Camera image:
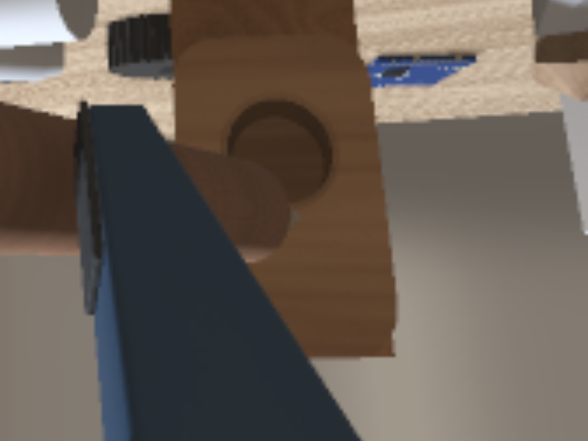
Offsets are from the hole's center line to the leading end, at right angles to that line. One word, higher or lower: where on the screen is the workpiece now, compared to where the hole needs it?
lower
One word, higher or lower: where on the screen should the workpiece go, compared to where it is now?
higher
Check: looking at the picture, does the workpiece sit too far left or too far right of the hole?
Too far right
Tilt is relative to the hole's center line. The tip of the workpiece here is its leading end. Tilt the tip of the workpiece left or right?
Left
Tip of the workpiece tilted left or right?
Right
